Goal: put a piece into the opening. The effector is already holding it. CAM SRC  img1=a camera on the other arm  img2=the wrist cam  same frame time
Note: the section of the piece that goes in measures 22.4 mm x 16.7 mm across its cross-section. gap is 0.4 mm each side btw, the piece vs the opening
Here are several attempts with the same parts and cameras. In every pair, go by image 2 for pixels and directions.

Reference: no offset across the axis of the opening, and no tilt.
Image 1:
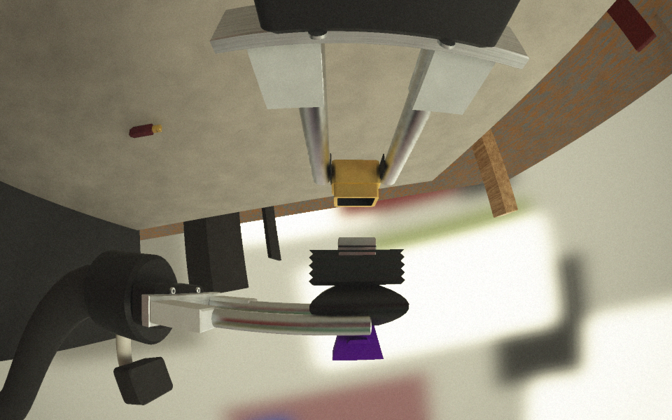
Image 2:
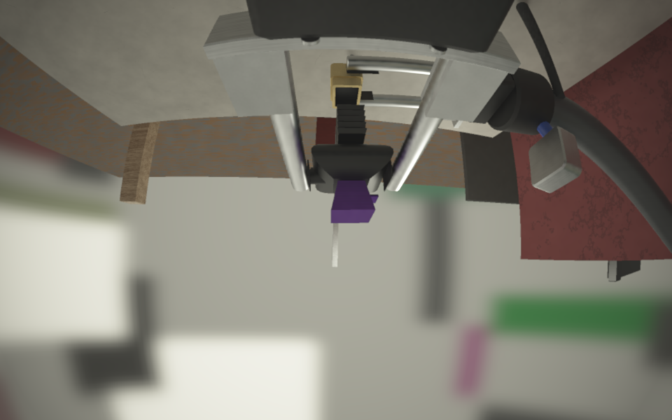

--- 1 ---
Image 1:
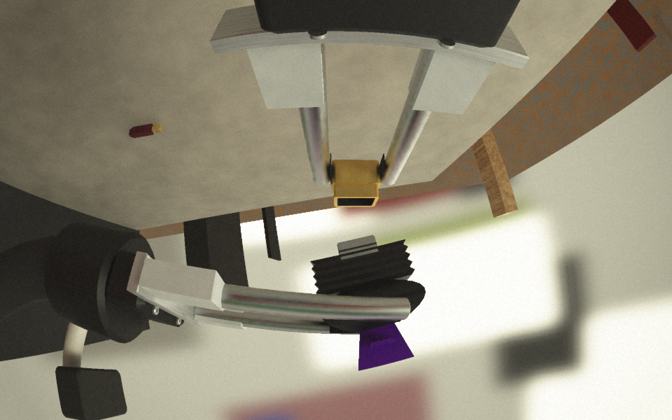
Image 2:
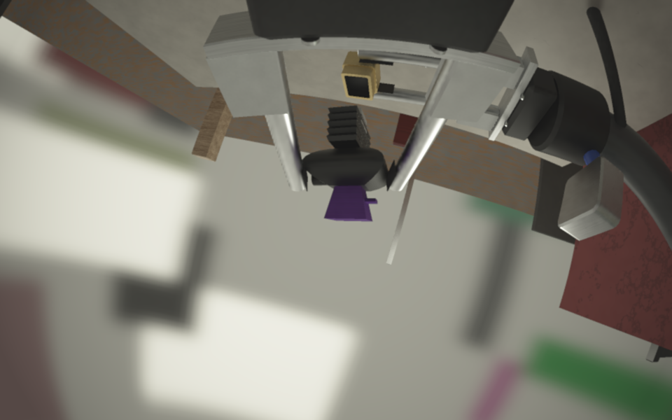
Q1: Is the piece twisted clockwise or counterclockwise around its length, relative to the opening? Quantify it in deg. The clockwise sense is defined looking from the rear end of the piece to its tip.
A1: 3° counterclockwise
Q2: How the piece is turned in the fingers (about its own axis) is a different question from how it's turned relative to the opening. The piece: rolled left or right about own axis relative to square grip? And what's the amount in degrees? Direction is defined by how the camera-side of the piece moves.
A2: 17° left

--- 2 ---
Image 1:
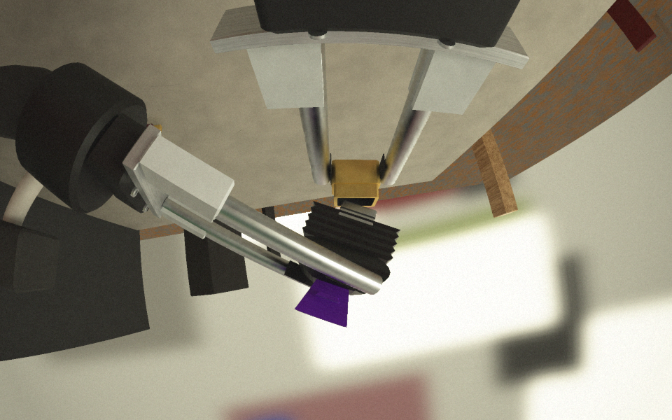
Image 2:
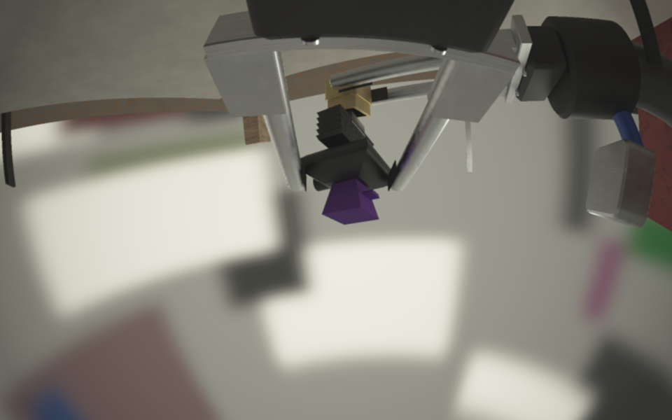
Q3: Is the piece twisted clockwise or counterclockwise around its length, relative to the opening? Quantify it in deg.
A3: 1° clockwise
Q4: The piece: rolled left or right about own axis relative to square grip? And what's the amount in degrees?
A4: 31° left

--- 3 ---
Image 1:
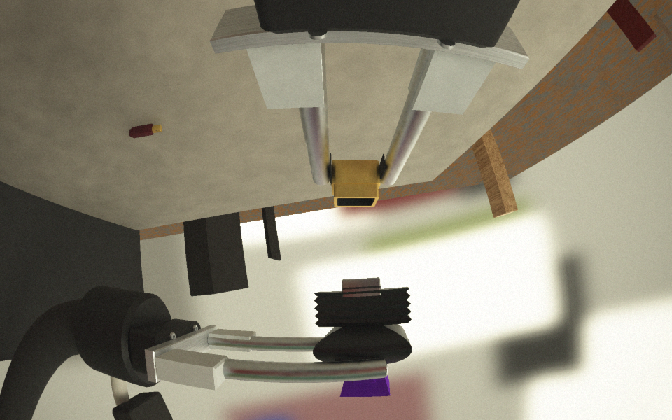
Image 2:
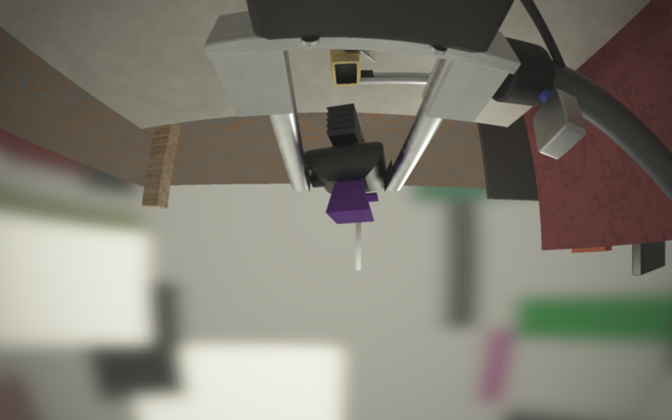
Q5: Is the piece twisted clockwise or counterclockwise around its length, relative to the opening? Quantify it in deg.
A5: 10° counterclockwise
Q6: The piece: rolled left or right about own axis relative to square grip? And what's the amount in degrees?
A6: 15° left

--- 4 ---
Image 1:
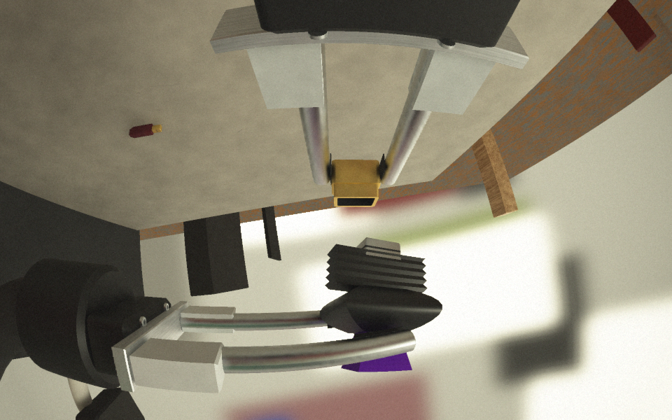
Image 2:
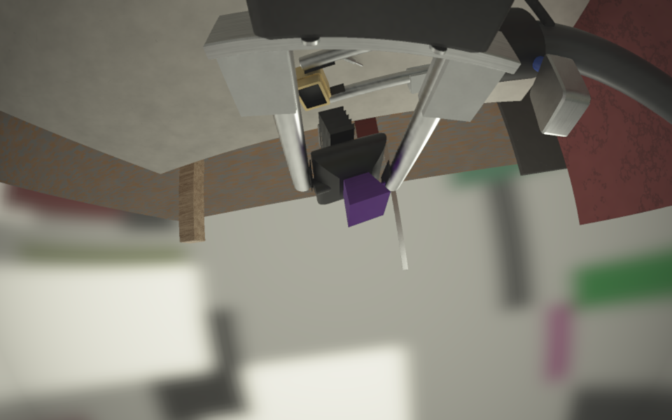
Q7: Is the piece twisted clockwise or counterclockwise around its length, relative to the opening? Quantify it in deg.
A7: 17° clockwise
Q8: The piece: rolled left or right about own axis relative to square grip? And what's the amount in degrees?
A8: 2° left

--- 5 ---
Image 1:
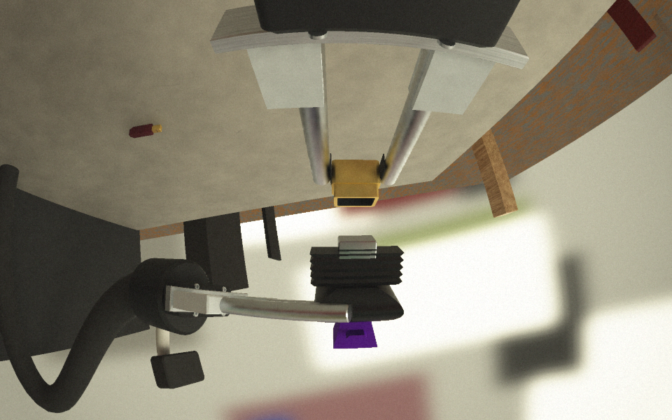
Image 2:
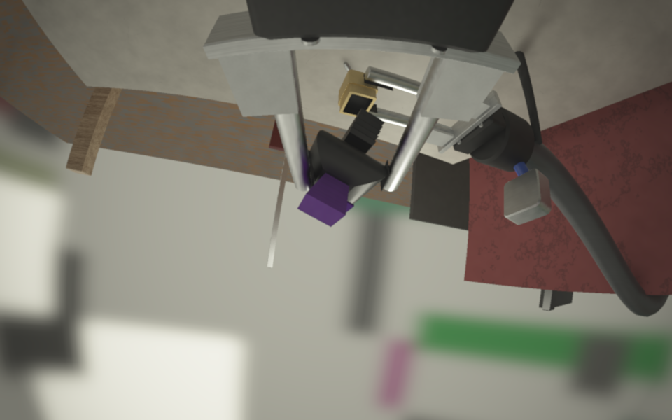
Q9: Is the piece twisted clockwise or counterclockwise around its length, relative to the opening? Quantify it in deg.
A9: 1° clockwise
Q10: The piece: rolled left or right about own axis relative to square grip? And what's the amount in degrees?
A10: 18° right
